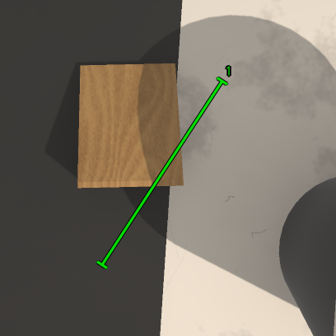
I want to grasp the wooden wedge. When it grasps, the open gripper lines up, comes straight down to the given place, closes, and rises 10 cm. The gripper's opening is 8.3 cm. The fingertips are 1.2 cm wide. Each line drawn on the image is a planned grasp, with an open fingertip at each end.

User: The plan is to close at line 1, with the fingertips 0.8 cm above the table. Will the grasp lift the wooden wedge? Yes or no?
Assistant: No
